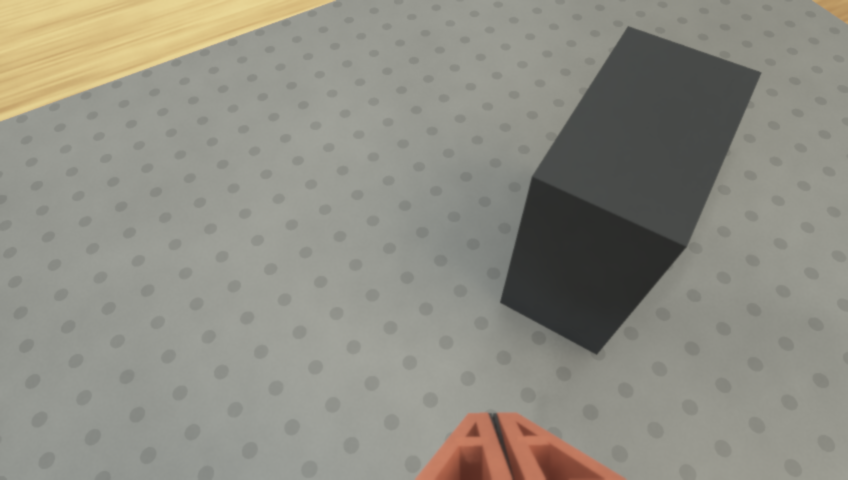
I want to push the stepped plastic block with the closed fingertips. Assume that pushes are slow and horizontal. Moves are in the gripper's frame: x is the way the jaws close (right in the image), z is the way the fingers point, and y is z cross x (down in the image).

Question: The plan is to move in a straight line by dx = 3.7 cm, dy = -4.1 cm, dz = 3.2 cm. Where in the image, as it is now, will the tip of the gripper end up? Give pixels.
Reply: (637, 211)

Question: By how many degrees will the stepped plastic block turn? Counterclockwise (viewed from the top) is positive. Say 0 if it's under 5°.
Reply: 0

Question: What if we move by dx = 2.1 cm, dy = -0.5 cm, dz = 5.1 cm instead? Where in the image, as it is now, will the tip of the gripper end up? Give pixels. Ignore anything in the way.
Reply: (546, 335)
